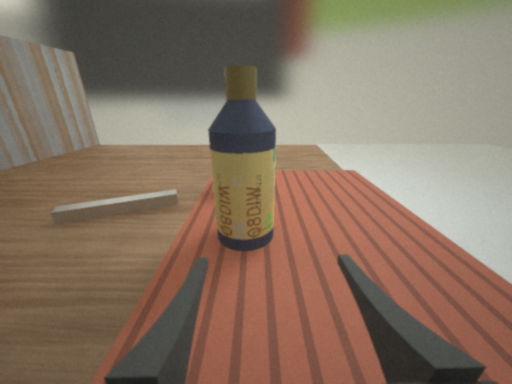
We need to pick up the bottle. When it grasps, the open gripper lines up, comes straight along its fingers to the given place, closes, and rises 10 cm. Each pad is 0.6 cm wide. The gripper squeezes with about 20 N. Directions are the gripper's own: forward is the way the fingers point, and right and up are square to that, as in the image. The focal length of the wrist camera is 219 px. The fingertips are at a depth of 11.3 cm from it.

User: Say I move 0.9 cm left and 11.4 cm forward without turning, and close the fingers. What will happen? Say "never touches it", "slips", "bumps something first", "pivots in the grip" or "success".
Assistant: bumps something first

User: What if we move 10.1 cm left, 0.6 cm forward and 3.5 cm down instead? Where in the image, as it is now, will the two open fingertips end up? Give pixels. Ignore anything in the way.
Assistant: (45, 304) and (158, 301)

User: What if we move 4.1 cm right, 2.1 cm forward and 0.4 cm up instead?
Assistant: (281, 230) and (392, 228)

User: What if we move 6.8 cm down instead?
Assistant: (218, 346) and (323, 343)

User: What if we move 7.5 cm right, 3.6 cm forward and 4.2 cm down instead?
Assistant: (322, 270) and (411, 268)
